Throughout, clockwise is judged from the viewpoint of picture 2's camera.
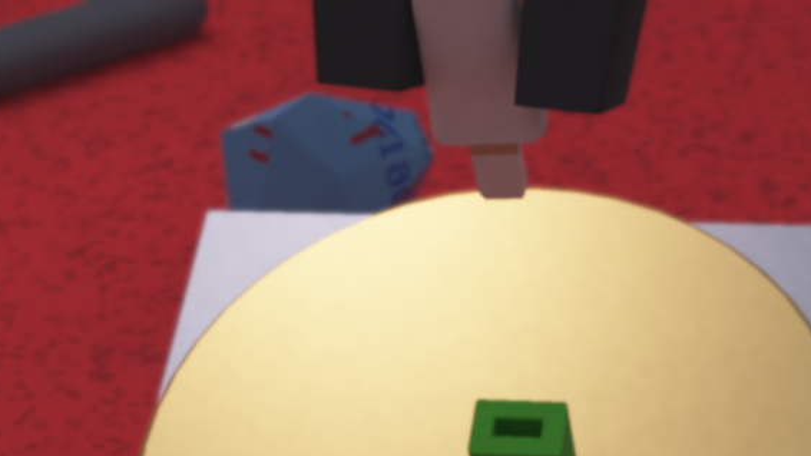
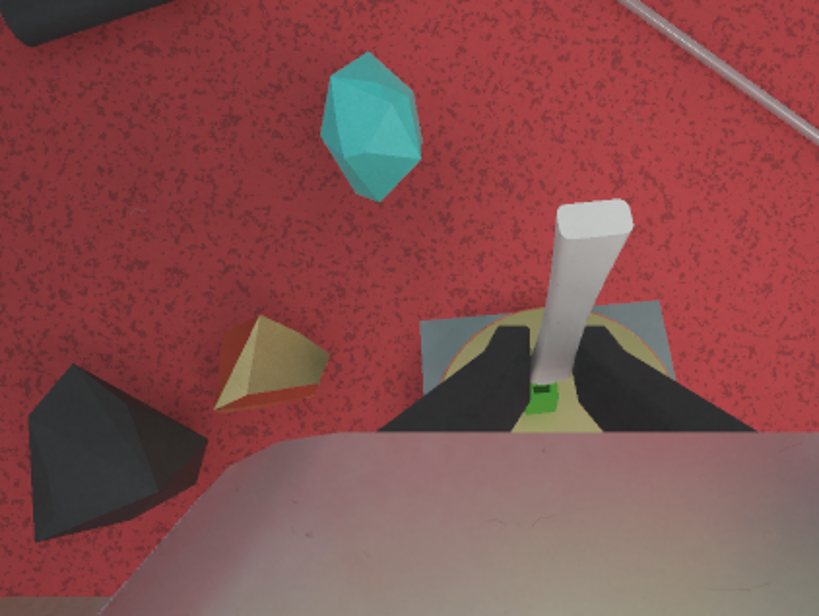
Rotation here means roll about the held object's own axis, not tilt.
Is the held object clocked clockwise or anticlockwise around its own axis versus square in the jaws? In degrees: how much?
Anticlockwise, 9 degrees
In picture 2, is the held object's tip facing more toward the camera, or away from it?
Away
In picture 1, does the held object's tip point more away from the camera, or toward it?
Away
